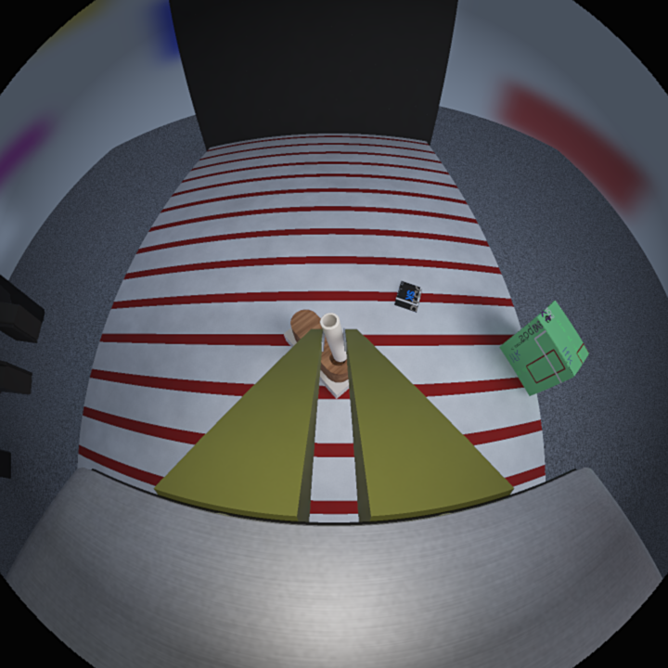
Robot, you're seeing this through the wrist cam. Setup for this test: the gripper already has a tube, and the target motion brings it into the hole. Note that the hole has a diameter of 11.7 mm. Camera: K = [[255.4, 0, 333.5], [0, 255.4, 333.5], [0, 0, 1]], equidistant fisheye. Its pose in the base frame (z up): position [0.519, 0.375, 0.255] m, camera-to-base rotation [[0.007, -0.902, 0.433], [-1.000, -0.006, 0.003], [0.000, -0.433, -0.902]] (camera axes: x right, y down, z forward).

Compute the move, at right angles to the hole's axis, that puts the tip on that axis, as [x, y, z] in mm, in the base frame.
[1.5, 1.8, 0.0]
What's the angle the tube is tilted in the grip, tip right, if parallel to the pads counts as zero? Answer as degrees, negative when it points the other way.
9
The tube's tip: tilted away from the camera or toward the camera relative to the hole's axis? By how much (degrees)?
toward, 2°
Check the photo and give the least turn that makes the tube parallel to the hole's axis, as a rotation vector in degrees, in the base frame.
[9, -2, 0]
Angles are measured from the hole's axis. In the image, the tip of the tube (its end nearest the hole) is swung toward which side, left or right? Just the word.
right
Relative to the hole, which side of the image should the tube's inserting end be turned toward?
Left
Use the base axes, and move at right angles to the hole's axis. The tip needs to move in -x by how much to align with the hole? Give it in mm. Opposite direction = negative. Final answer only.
-2
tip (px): (340, 354)
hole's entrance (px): (337, 357)
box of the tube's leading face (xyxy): [333, 347, 348, 361]
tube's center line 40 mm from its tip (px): (331, 325)
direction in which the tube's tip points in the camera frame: [0.15, 0.46, 0.87]
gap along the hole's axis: 10 mm
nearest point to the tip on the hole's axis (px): (338, 352)
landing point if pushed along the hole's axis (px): (340, 359)
